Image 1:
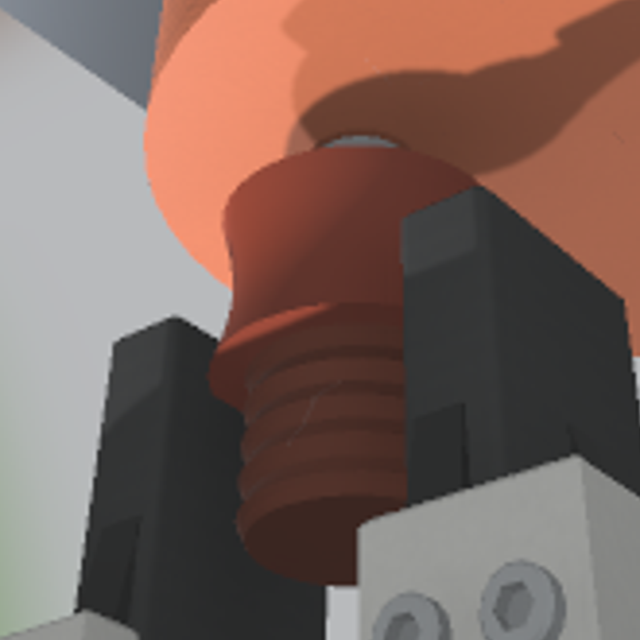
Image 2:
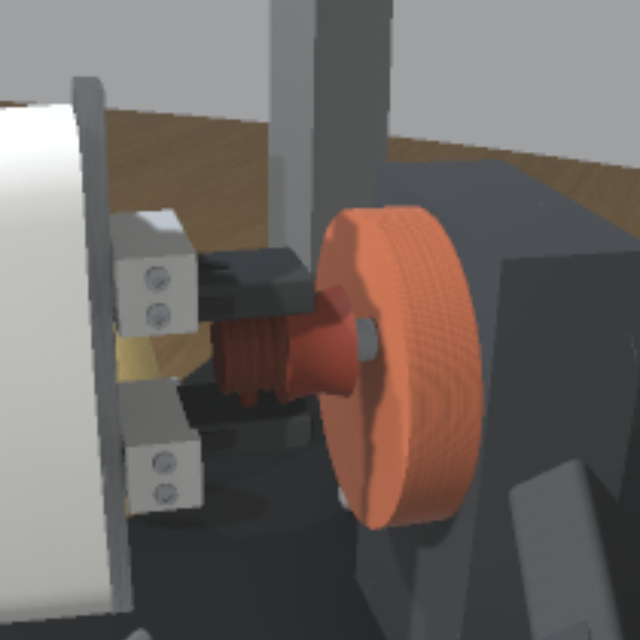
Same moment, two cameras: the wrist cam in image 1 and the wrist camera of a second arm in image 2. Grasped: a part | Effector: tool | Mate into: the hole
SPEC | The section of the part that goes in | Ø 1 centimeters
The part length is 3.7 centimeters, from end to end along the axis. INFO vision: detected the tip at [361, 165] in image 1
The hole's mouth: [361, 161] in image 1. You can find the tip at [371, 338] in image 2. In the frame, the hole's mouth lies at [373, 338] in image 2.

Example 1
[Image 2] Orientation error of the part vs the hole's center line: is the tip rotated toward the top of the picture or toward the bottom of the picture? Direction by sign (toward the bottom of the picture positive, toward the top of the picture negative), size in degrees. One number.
0
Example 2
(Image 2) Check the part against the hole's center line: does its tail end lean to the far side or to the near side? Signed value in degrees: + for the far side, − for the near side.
0
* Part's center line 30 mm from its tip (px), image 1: [359, 460]
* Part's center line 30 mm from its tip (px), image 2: [247, 349]
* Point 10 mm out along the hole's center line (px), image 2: [332, 342]
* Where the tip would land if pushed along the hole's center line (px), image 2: [373, 338]
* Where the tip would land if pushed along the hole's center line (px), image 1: [361, 161]
